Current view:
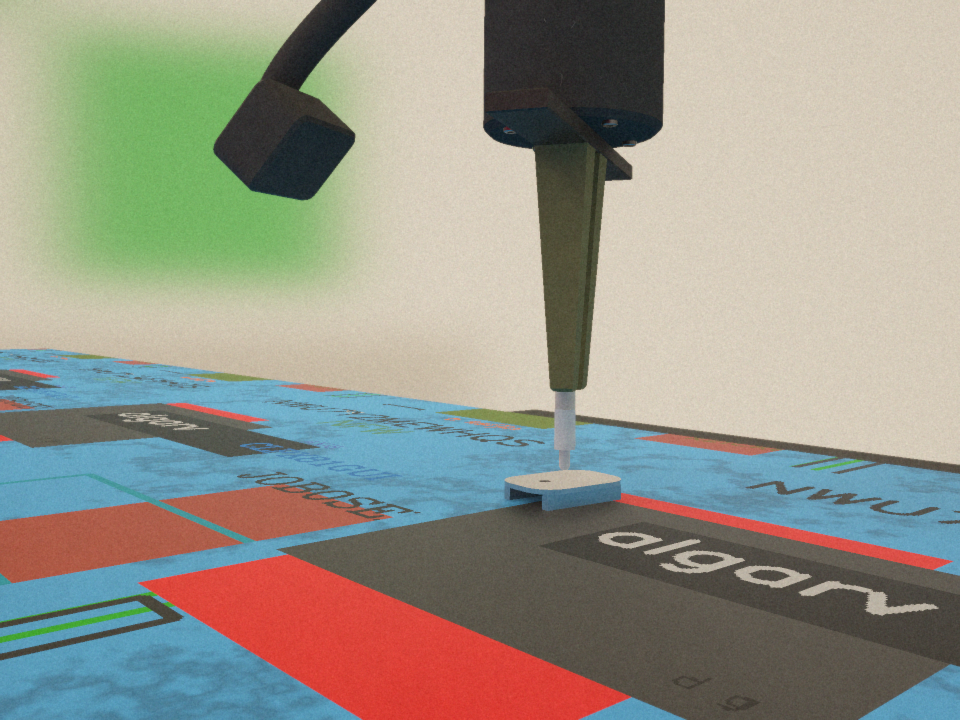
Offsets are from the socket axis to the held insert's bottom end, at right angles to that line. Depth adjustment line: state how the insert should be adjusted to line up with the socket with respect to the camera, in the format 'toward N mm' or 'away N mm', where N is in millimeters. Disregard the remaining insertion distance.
away 4.3 mm
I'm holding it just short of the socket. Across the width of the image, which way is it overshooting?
To the right.
